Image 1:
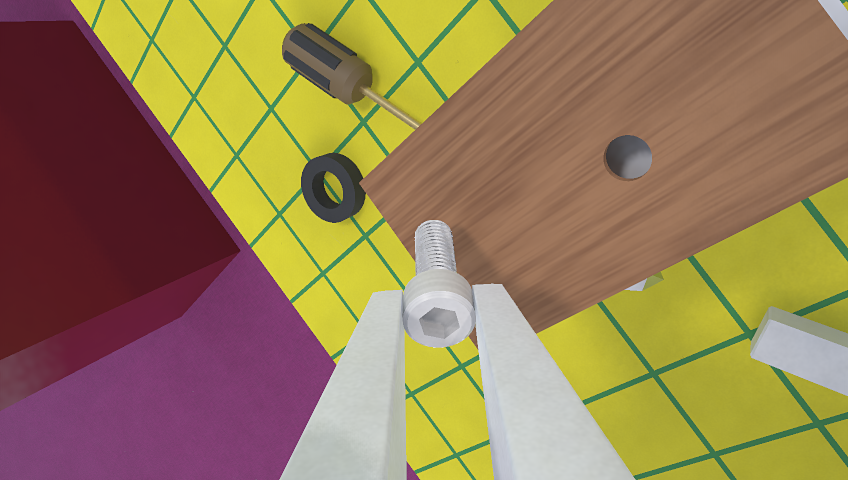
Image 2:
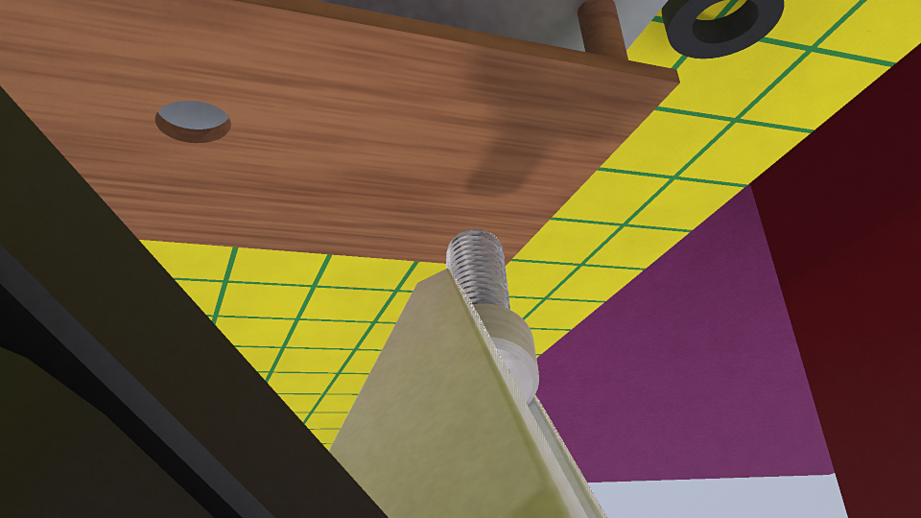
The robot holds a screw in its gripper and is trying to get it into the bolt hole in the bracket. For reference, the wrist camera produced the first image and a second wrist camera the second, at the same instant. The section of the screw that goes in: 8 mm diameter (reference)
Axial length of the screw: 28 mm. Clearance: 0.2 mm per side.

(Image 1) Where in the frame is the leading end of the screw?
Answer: (433, 235)
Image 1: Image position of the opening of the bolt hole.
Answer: (627, 158)
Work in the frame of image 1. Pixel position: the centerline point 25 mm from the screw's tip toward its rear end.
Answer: (438, 311)
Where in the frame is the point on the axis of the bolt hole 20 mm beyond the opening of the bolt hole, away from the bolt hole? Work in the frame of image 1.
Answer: (600, 186)
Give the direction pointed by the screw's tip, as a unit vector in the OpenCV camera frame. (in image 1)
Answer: [-0.02, -0.53, 0.85]
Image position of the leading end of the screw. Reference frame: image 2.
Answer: (474, 252)
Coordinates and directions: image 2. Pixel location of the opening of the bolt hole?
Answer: (193, 122)
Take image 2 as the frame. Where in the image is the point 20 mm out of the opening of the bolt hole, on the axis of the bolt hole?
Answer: (187, 278)
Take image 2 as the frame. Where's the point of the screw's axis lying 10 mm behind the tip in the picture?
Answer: (477, 292)
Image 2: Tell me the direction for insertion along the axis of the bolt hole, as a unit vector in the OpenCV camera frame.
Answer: [-0.10, -0.89, 0.43]
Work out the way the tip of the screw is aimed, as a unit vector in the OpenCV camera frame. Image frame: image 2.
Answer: [-0.02, -0.53, 0.85]
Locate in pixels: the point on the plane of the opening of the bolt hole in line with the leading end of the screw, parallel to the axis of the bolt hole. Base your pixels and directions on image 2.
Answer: (467, 197)
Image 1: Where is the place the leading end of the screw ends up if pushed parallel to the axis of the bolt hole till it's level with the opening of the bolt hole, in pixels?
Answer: (452, 222)
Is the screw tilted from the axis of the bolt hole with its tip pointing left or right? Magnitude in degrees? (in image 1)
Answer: left, 30.4°
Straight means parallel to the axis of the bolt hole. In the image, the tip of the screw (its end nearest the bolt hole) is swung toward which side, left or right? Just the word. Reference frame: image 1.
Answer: left
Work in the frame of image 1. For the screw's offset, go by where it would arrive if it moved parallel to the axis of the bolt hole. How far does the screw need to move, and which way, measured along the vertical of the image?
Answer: 19 mm toward the top
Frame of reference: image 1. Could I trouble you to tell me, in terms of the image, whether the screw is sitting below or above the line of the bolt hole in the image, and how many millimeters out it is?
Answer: Below, 19 mm
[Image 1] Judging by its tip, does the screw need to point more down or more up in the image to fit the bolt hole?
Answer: down
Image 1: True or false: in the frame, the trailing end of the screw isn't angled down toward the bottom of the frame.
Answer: False
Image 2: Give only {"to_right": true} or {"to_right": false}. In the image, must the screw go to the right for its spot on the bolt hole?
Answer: {"to_right": false}
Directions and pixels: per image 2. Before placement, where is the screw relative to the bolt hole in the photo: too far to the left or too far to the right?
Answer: It's too far to the right.
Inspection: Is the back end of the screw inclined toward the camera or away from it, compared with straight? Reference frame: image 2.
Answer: The back end is inclined 31.7° toward the camera.
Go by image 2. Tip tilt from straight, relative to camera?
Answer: 31.7° away from the camera.
